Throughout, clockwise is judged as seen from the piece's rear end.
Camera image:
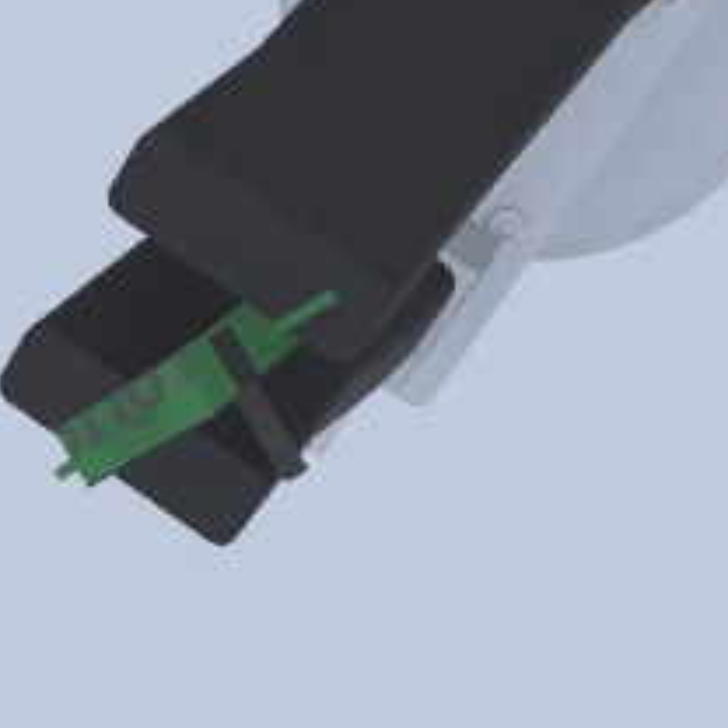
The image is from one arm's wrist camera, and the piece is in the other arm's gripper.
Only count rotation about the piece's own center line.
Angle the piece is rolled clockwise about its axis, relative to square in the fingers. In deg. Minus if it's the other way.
-25
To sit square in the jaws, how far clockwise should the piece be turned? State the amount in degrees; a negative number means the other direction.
25
